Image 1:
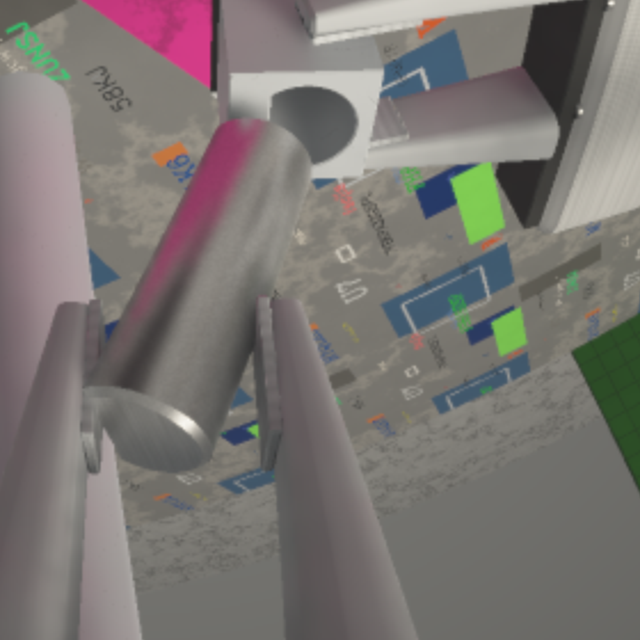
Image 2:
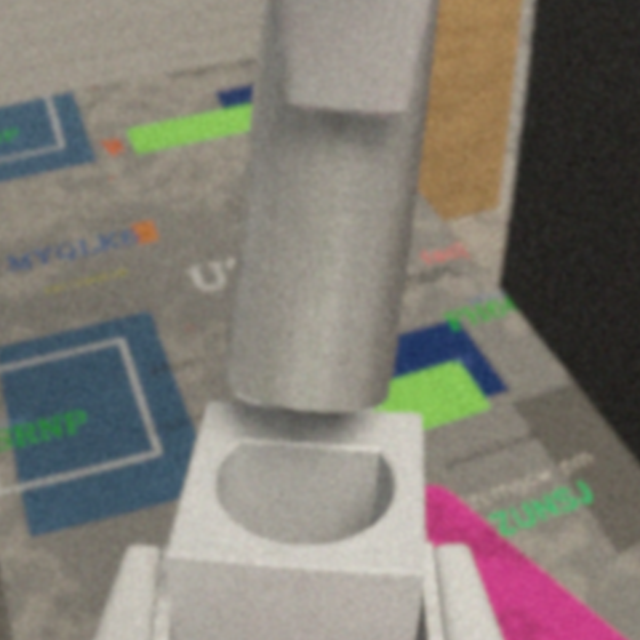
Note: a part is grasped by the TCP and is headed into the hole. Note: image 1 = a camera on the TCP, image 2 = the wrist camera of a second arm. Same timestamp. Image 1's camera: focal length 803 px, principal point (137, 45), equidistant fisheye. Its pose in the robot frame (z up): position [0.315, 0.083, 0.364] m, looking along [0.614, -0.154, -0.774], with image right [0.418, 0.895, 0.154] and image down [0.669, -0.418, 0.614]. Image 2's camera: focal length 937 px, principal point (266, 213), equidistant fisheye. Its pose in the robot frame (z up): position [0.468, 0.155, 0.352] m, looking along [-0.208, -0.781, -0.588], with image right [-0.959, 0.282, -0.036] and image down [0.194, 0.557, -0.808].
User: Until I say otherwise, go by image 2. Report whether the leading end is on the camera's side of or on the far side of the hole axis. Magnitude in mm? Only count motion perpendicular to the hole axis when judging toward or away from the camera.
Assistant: Far side, 10 mm
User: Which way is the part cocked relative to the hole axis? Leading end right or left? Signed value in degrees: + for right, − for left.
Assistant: -6
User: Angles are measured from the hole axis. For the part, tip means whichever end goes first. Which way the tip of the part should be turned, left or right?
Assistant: It should be turned to the right.
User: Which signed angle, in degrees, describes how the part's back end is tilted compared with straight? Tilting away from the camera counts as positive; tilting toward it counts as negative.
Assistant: +20°
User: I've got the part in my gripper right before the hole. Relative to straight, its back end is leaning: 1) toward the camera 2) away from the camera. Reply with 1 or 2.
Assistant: 2
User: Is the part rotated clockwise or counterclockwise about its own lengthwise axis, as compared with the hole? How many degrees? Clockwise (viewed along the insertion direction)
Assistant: Counterclockwise, 16°
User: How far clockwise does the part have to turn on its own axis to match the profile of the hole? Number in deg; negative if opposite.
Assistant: +16
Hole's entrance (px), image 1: (301, 130)
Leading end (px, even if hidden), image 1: (258, 159)
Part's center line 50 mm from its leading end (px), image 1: (176, 350)
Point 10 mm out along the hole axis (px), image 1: (307, 164)
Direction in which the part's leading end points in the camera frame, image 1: [0.37, -0.52, 0.77]
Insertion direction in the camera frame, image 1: [0.02, -0.62, 0.79]
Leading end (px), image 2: (304, 392)
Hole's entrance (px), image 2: (305, 478)
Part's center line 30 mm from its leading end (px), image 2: (331, 175)
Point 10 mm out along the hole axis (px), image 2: (307, 421)
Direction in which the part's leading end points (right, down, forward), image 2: [-0.11, 0.99, 0.11]
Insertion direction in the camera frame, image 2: [0.00, 0.90, 0.44]
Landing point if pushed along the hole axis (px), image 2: (303, 432)
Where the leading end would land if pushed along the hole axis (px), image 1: (255, 134)
